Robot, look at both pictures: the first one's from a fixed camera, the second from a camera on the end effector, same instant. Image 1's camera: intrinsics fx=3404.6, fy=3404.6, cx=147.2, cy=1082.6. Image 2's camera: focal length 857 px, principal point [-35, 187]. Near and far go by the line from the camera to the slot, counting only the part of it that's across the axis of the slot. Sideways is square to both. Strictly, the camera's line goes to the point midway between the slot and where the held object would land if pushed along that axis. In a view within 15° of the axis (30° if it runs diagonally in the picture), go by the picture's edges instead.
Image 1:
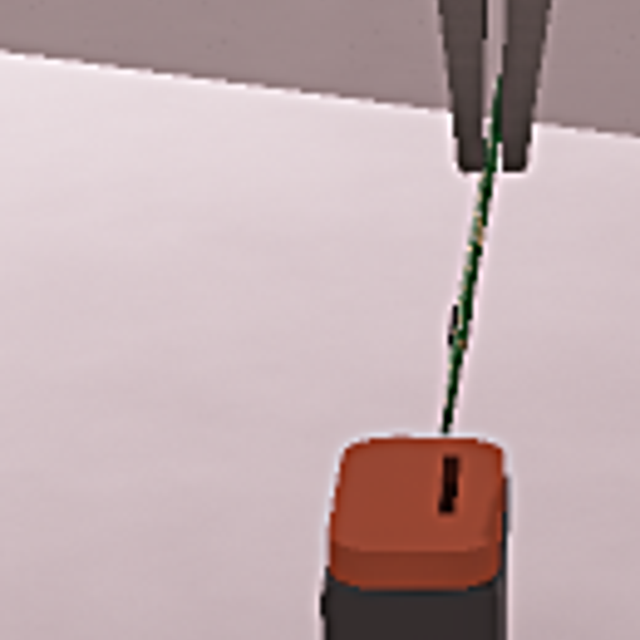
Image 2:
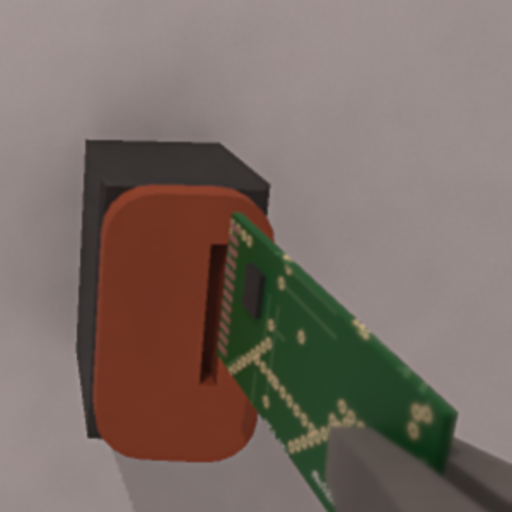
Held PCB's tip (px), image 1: [447, 401]
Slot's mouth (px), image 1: [449, 485]
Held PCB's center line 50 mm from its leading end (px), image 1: [492, 144]
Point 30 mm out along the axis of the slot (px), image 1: [450, 327]
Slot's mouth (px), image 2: [213, 316]
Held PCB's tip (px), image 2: [228, 284]
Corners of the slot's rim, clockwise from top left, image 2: [210, 243], [228, 244], [216, 385], [199, 384]
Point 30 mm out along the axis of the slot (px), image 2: [255, 390]
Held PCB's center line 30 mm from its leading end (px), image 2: [310, 380]
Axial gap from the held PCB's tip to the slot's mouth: 12 mm
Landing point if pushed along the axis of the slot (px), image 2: [213, 262]
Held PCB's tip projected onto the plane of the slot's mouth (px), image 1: [447, 463]

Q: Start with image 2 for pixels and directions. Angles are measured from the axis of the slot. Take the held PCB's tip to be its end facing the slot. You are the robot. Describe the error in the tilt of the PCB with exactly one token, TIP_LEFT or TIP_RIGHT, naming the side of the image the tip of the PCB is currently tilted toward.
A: TIP_LEFT

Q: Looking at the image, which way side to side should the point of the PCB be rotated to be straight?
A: Right

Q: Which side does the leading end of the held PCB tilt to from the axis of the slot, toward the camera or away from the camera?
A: Toward

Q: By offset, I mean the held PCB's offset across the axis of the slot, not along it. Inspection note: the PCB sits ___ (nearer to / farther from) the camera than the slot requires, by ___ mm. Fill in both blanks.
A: Nearer to, 9 mm

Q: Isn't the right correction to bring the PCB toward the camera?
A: No

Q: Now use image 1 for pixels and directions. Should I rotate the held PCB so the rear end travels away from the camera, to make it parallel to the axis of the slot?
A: Yes

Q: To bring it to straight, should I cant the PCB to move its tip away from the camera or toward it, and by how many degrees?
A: Tip toward the camera, 6°

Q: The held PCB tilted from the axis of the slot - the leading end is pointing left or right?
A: Left
